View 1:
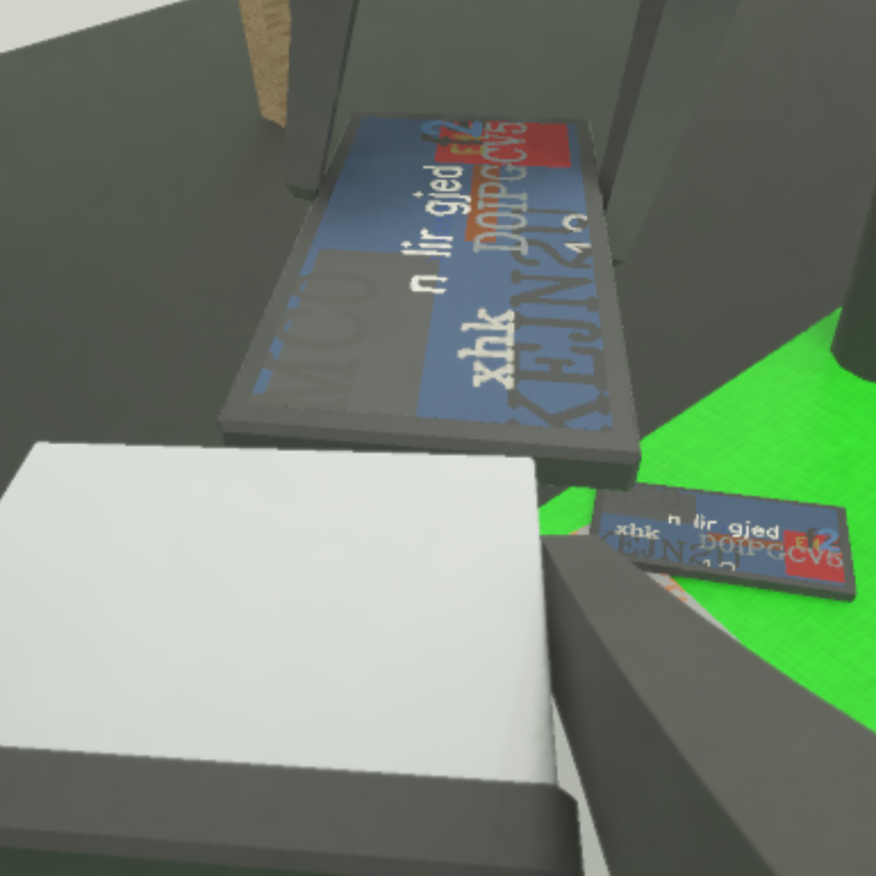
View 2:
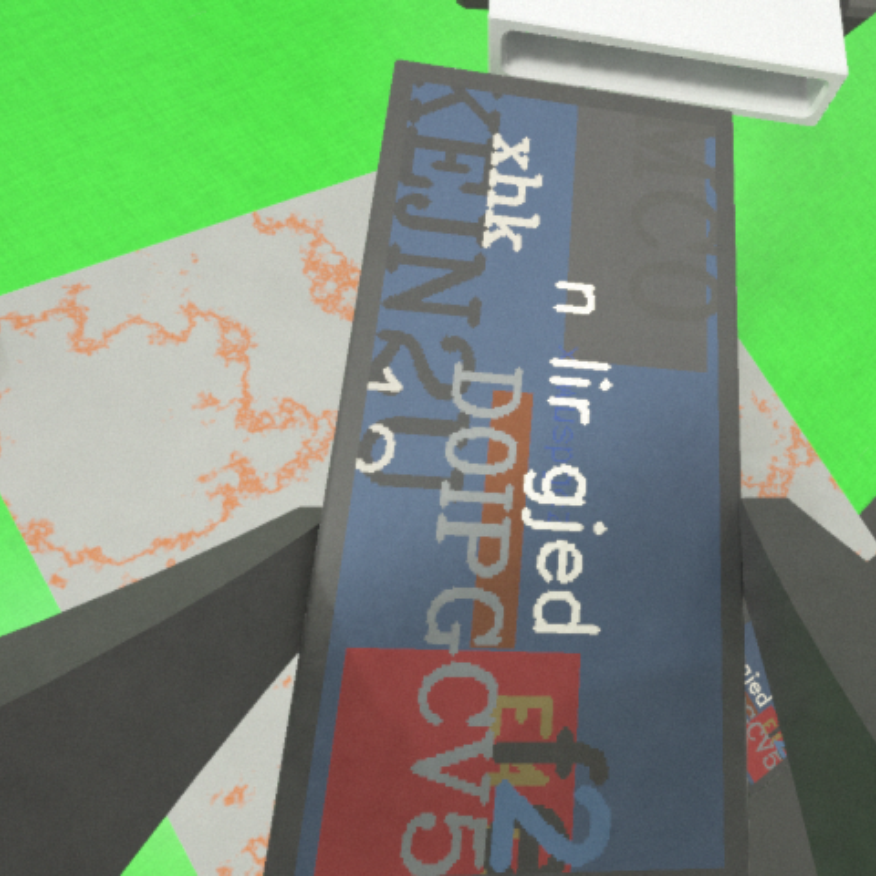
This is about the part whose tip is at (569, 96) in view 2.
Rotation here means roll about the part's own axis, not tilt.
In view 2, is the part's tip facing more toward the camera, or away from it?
Away
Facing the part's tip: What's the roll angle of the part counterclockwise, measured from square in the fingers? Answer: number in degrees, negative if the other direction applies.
+12
